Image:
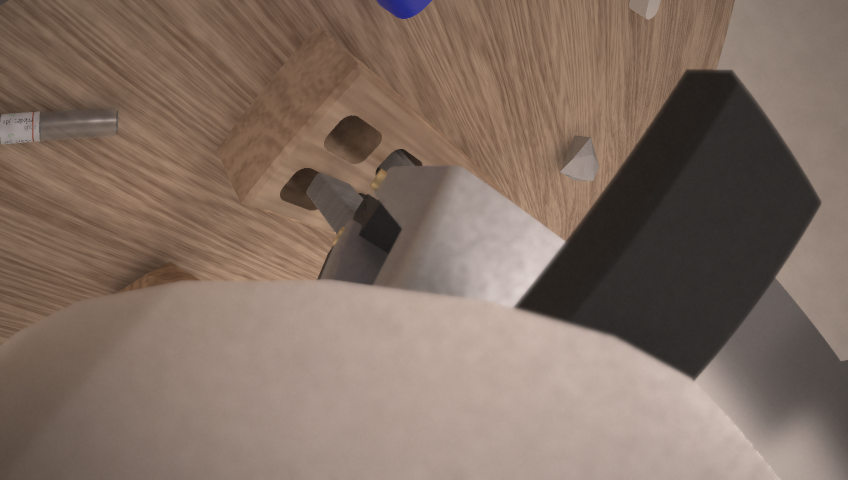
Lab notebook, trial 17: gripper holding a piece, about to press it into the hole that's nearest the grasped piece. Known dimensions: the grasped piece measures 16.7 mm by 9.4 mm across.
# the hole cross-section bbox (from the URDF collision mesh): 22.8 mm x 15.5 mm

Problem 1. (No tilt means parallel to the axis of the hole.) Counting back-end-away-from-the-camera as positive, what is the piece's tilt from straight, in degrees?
-11 degrees
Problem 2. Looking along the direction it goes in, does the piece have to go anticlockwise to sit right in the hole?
No
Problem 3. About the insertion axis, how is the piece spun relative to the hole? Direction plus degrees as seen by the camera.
CCW 6°
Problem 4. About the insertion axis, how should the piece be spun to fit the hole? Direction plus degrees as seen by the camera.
CW 6°
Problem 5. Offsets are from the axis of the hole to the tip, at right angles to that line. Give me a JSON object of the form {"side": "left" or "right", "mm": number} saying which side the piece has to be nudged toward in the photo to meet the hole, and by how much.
{"side": "left", "mm": 5.9}
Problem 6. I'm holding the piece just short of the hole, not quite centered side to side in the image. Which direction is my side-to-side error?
Rightward.
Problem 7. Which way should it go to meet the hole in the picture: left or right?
Left
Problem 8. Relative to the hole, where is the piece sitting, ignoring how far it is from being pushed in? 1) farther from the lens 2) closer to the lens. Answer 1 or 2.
1
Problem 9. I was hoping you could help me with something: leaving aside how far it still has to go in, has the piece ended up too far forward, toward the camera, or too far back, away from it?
back
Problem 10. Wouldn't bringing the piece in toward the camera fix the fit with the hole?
Yes
